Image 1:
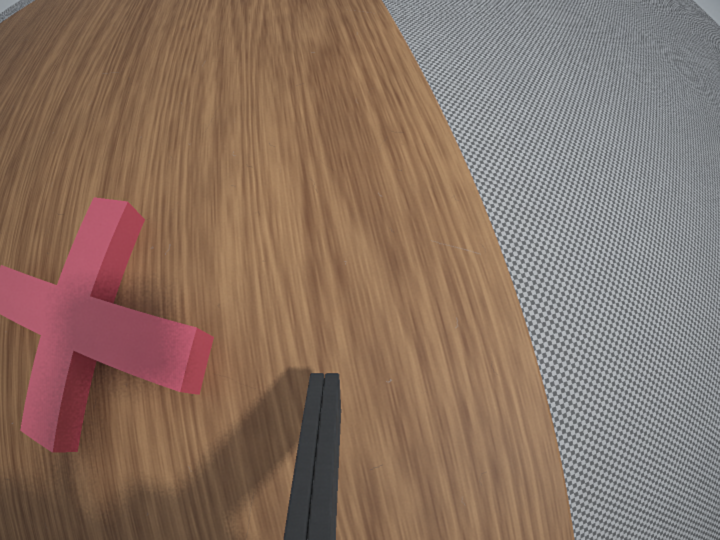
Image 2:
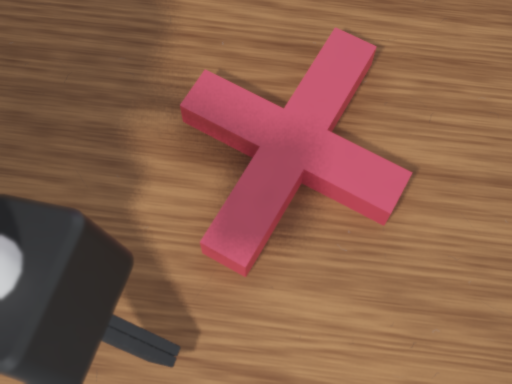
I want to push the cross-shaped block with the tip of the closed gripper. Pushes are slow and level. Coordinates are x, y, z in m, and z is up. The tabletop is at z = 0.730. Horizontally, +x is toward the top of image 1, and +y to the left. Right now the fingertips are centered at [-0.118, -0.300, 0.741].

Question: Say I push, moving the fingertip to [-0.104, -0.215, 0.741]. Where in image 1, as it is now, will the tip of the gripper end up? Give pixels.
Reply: [102, 334]

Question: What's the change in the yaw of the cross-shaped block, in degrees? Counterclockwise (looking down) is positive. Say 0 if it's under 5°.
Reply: 0

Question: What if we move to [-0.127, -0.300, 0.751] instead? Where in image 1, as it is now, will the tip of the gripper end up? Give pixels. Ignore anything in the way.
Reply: [321, 420]

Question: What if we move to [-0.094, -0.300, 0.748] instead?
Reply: [326, 310]

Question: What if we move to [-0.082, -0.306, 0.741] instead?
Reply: [347, 280]

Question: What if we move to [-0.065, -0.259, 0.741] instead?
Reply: [217, 233]
